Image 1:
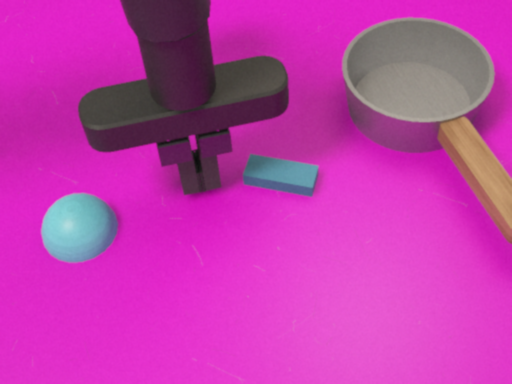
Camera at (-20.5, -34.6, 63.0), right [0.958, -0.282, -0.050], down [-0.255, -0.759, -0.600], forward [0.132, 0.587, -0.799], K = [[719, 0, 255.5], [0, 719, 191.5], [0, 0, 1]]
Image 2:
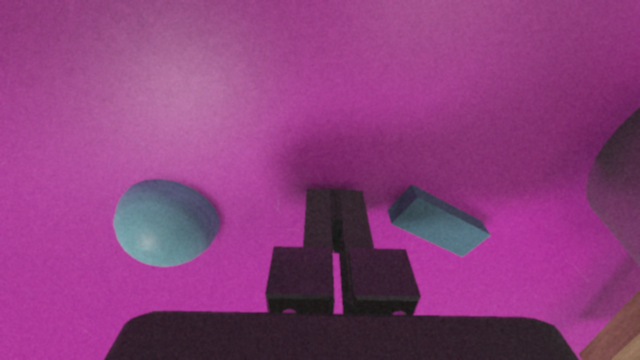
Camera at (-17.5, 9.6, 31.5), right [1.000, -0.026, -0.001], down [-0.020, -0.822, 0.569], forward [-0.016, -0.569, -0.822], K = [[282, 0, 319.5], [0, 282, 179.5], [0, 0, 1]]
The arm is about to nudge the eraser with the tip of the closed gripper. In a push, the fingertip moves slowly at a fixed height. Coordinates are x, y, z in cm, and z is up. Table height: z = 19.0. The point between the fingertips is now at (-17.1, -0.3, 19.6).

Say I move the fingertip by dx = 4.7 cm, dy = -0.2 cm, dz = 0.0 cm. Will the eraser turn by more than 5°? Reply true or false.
true
